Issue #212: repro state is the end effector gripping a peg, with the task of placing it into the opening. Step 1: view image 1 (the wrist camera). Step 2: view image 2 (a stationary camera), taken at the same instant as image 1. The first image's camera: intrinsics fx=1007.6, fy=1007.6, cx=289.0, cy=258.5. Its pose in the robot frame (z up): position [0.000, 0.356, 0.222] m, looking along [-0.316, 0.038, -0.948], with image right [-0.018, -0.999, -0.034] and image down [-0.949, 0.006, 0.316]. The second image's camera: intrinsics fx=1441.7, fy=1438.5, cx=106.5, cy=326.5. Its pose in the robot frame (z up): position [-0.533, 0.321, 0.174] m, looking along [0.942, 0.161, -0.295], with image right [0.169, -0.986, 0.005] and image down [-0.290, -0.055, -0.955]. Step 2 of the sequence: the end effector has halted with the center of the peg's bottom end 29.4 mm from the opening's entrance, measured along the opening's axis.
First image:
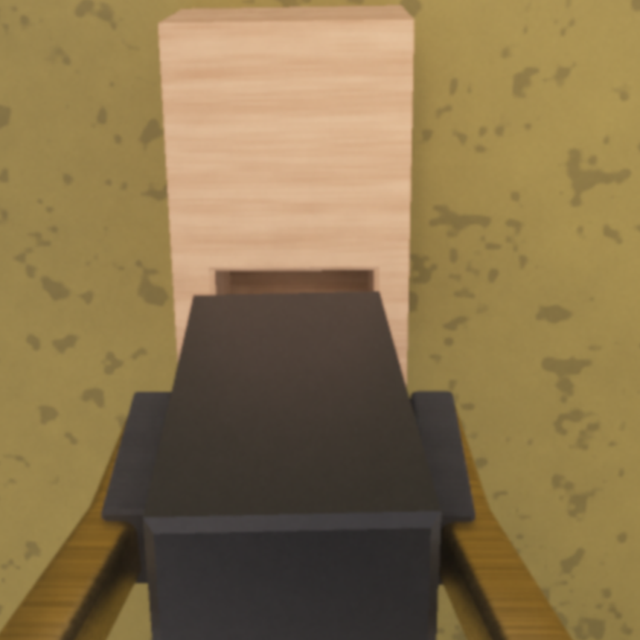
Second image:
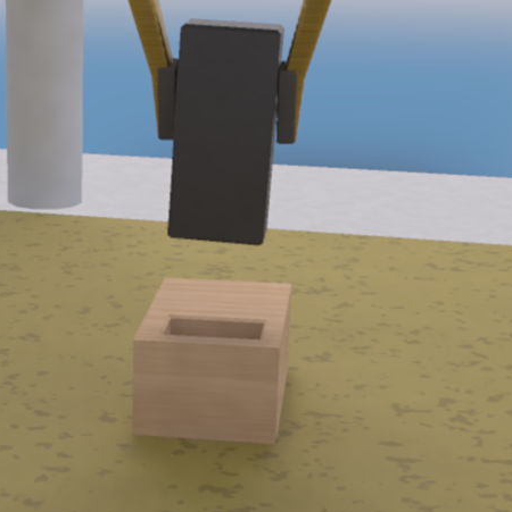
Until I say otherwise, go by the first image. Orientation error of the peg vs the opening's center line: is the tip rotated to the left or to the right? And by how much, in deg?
left, 3°

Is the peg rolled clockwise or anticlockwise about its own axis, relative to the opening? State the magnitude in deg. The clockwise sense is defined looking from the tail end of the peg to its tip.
0°

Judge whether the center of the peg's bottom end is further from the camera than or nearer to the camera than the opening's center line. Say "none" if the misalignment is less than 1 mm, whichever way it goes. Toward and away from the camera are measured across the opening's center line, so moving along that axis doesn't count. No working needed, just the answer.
nearer
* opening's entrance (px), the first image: (294, 321)
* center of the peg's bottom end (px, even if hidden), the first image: (287, 346)
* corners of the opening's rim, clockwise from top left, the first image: (214, 272), (374, 271), (373, 368), (218, 368)
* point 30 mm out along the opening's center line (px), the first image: (290, 385)
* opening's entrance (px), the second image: (214, 326)
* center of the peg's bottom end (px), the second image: (217, 235)
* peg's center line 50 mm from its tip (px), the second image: (229, 84)
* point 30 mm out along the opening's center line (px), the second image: (216, 239)
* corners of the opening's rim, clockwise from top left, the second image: (170, 315), (264, 320), (260, 338), (162, 333)
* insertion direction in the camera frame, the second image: [0.00, 0.96, 0.30]
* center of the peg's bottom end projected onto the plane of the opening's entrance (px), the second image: (215, 320)
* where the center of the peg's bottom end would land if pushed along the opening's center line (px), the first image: (292, 287)
